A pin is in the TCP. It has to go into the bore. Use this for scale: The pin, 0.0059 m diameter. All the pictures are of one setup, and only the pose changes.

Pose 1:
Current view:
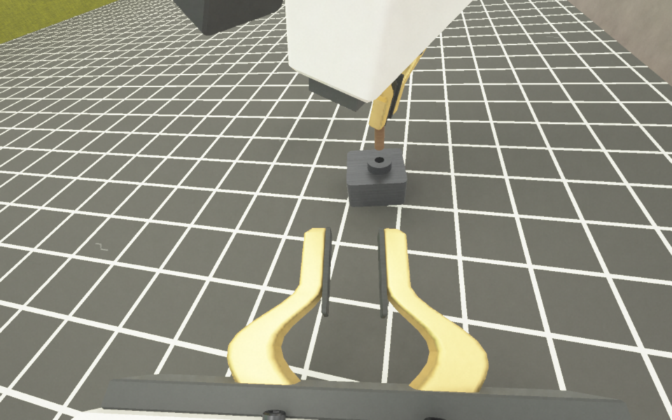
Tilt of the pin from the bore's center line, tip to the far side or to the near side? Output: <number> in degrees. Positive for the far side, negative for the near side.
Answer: 0
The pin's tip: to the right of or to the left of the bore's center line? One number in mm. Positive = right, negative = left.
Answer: 0
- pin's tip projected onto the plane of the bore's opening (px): [379, 159]
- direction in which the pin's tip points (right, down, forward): [0.10, 0.67, 0.74]

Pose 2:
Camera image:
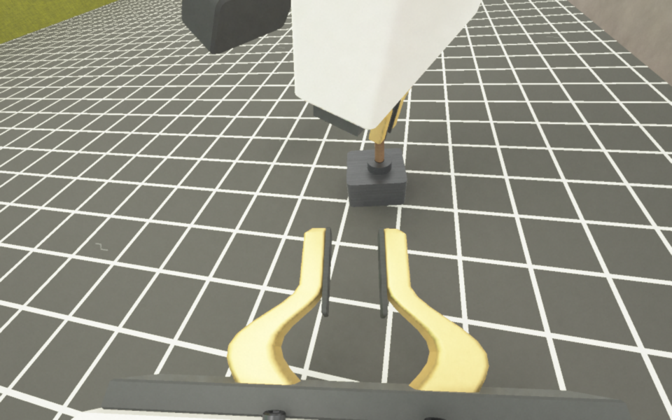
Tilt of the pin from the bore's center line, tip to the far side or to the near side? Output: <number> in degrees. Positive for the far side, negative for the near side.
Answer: 0
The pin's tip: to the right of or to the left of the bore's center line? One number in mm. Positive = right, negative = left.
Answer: 0
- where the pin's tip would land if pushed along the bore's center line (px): [379, 159]
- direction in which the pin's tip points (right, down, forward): [0.10, 0.67, 0.74]

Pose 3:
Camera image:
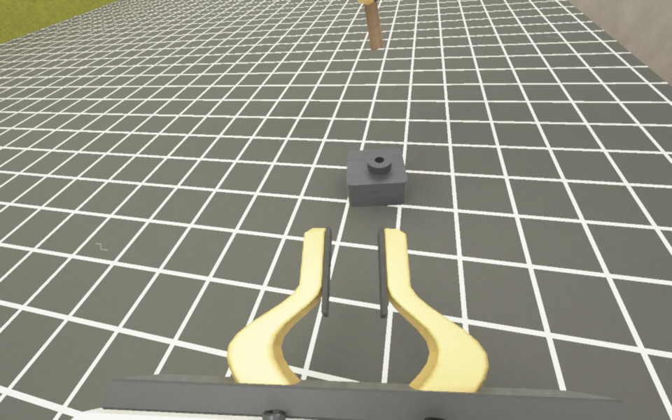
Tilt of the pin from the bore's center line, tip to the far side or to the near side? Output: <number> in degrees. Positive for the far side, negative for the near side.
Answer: -18
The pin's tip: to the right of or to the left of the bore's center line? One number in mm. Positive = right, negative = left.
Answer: -1
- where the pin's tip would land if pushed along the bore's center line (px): [377, 159]
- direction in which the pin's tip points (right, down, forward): [0.22, 0.86, 0.46]

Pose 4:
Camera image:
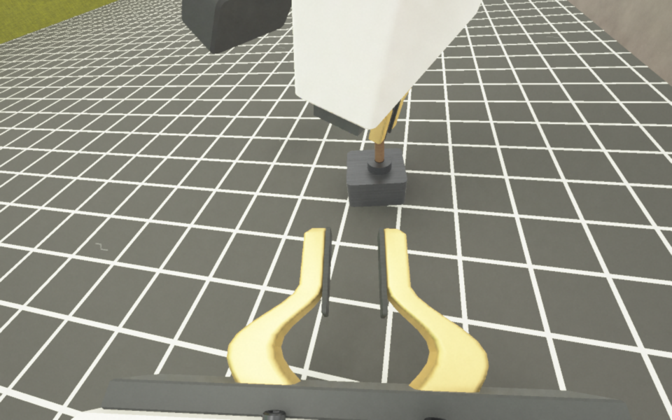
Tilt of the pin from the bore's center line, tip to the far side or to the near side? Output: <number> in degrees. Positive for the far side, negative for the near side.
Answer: 0
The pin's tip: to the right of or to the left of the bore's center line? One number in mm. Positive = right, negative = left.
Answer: 0
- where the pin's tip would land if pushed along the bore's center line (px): [379, 159]
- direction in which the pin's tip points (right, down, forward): [0.11, 0.67, 0.74]

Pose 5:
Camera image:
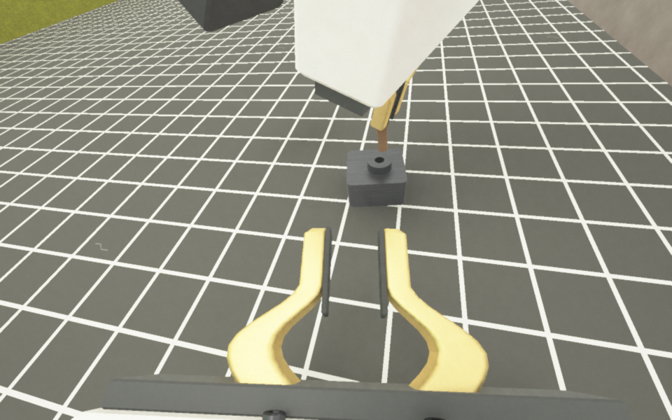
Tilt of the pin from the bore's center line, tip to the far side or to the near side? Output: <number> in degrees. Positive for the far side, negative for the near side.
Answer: -3
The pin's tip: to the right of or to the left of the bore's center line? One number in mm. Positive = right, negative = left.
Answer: 2
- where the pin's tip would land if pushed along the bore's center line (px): [382, 160]
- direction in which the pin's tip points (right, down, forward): [0.16, 0.70, 0.69]

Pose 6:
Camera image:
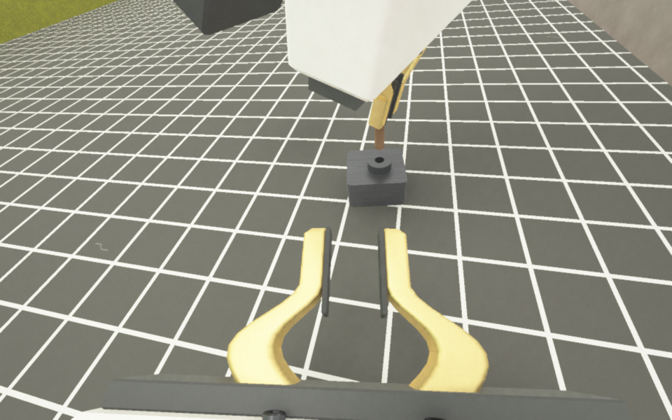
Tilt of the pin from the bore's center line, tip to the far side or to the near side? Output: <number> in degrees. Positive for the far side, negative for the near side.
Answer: 0
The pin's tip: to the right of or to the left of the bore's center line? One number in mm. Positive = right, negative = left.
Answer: 0
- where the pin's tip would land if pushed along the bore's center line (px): [379, 159]
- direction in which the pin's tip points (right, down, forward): [0.10, 0.67, 0.74]

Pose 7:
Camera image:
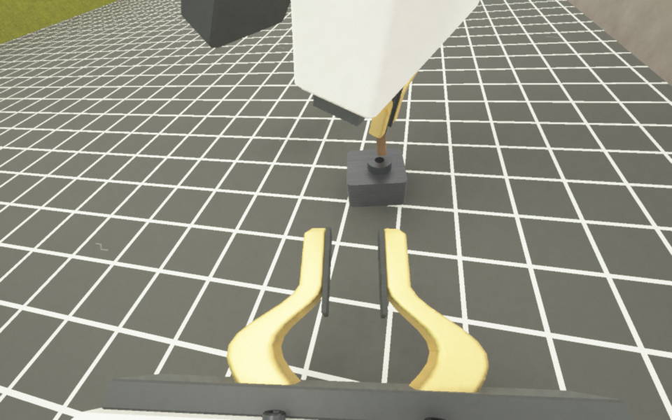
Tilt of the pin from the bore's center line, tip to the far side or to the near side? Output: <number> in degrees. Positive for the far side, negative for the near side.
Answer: 2
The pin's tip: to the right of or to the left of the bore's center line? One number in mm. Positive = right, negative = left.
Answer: 2
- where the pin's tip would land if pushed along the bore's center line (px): [381, 157]
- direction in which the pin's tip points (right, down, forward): [0.16, 0.64, 0.75]

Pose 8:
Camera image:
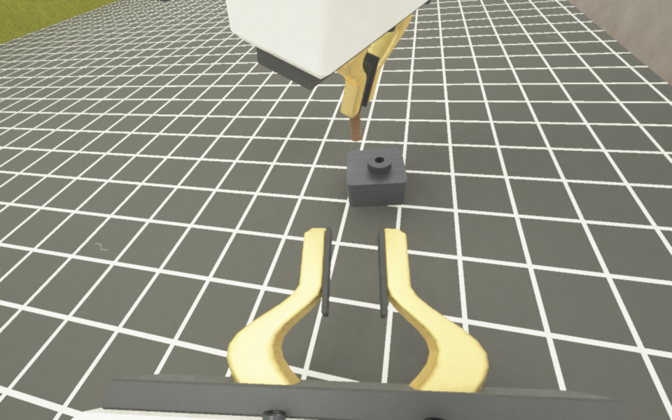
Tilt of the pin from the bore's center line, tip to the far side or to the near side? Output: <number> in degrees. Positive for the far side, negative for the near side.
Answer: 0
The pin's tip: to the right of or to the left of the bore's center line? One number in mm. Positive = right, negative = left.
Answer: -13
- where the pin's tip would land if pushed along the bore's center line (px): [358, 168]
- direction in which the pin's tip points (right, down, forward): [0.11, 0.67, 0.73]
